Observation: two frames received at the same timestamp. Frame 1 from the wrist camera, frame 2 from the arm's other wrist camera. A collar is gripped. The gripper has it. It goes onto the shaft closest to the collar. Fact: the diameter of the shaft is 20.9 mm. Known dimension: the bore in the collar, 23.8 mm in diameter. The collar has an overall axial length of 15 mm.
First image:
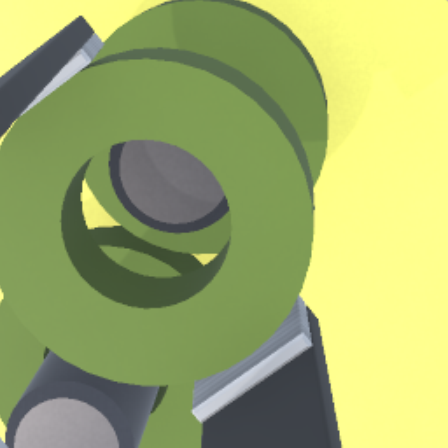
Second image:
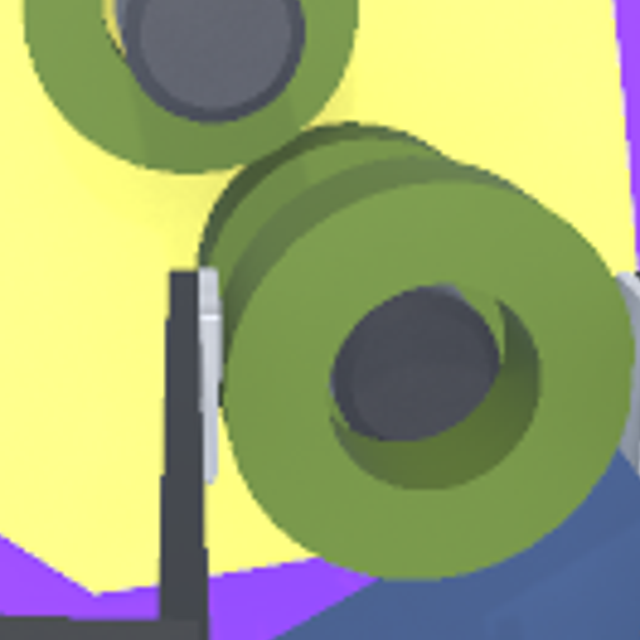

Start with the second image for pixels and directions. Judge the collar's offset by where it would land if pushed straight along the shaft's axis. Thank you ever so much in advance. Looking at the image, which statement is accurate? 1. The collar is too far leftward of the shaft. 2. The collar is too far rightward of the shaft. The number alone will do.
1
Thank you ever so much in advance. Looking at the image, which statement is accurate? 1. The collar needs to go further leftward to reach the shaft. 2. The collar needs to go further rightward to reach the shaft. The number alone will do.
2
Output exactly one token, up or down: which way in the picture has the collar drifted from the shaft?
up
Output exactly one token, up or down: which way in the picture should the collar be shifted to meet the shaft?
down
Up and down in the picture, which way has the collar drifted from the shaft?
Up
